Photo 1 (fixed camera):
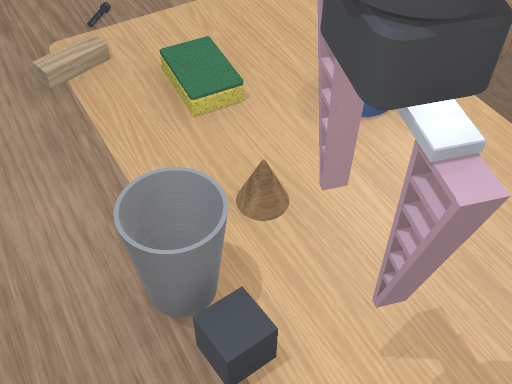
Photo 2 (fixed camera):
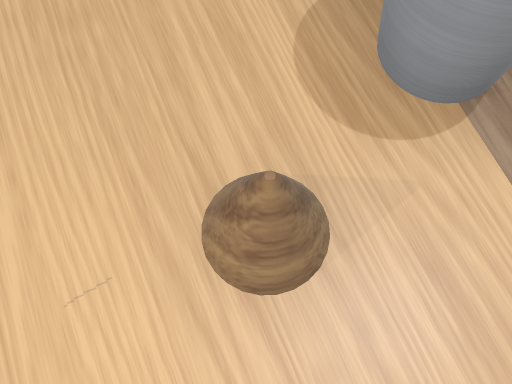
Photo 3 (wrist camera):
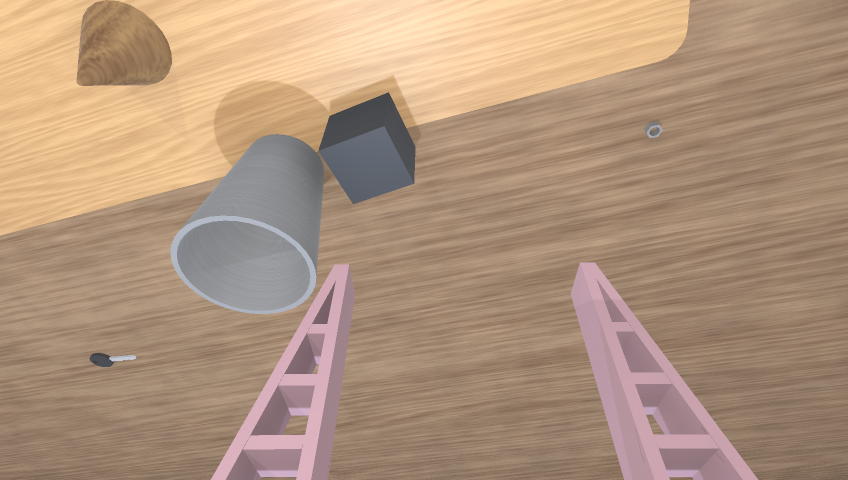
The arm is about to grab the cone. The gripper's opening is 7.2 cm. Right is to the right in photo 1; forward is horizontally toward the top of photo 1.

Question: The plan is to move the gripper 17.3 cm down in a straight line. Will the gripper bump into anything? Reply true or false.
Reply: false
